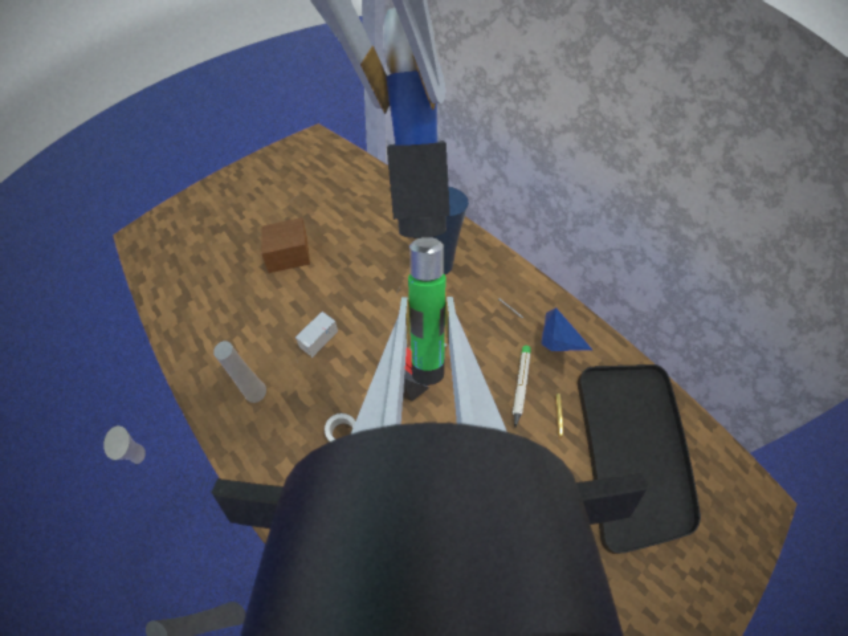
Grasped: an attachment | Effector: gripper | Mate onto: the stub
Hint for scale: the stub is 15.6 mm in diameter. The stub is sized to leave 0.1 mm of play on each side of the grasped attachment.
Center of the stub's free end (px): [426, 242]
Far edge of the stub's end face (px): [426, 237]
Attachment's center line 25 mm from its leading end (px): [418, 175]
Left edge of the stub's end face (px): [413, 242]
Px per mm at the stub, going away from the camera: 0.8
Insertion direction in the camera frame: [0.01, 0.83, 0.55]
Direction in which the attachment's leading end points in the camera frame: [0.07, 0.87, 0.48]
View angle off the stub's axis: 68 degrees
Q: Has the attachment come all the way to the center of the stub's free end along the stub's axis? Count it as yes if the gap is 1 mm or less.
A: No
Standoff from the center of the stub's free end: 6.3 mm
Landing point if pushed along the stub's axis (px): [422, 244]
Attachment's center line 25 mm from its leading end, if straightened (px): [421, 176]
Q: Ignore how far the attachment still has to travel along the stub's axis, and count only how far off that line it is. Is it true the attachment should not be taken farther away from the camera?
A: No
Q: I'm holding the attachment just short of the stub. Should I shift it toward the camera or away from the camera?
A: I should shift it away from the camera.
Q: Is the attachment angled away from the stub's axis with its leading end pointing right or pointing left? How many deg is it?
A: 3 degrees right
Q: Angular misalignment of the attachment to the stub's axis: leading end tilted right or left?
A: Right
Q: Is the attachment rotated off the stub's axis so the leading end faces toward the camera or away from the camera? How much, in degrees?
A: 4 degrees toward
